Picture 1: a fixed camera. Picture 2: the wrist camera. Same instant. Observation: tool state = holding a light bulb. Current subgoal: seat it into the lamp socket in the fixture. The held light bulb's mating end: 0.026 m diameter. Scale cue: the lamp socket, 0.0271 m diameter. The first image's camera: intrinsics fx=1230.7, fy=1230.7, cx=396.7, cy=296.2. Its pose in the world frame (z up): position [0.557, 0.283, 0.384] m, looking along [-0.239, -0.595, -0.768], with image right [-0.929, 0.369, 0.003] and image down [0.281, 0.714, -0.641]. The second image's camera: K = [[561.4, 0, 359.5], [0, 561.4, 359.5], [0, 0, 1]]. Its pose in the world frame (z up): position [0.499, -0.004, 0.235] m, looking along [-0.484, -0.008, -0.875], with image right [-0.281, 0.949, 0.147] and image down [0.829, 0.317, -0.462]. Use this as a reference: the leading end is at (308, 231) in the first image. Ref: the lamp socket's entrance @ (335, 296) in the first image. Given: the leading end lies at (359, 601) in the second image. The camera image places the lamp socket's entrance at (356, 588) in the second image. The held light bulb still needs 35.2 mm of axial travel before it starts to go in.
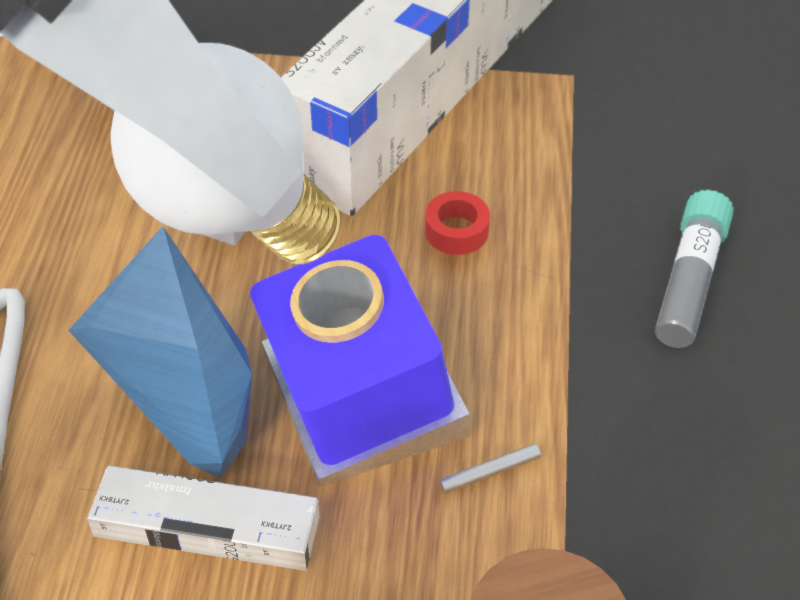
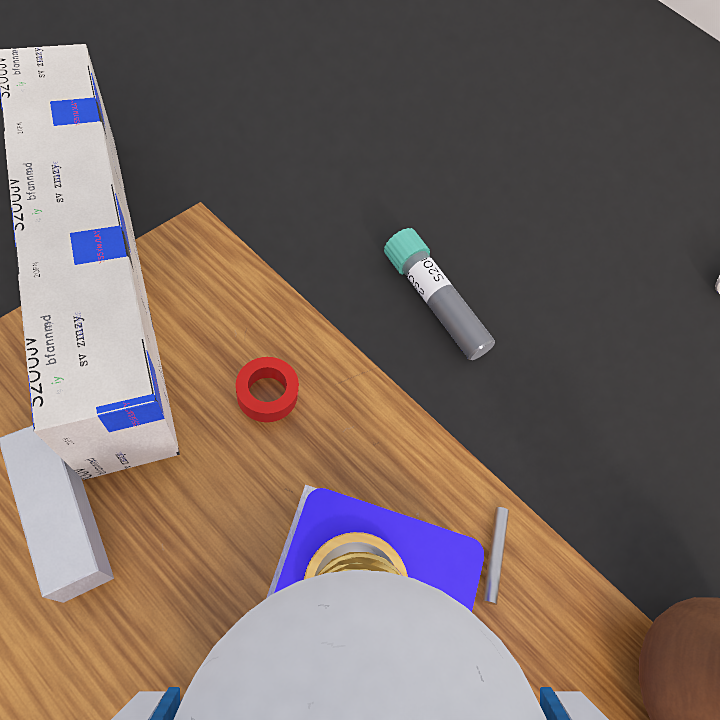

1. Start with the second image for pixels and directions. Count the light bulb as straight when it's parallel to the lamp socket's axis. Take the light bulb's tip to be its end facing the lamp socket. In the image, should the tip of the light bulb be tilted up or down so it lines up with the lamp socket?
down
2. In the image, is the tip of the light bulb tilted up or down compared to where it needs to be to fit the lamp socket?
up
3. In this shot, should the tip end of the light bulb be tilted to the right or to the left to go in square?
It should be tilted to the left.
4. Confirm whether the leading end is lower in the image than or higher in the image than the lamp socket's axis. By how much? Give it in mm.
lower, 0.8 mm
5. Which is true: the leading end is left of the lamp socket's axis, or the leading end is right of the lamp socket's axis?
left
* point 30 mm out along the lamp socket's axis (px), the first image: (318, 244)
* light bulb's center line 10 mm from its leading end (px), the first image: (293, 217)
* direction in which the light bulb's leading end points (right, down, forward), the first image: [0.44, 0.42, 0.79]
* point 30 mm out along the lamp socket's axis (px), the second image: (367, 596)
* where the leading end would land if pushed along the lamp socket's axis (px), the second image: (348, 590)
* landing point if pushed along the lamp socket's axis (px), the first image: (330, 293)
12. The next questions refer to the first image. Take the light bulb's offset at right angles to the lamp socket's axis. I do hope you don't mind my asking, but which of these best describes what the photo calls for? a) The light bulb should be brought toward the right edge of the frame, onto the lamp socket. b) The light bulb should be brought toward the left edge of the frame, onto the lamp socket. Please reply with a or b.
a
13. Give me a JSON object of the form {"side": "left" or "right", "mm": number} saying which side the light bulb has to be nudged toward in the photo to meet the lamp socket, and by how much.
{"side": "right", "mm": 1.7}
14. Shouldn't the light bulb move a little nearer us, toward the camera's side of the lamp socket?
Yes
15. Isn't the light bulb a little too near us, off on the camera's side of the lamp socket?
No
